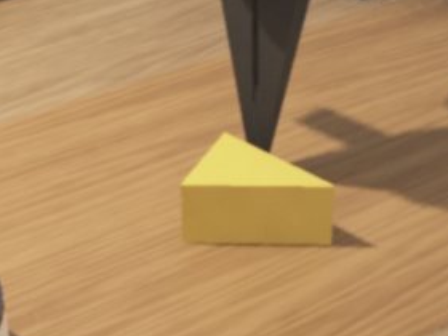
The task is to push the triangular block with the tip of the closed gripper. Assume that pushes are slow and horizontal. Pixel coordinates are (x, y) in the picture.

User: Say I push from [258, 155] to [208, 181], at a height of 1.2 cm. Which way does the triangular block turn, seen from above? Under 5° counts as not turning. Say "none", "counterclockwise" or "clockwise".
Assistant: counterclockwise
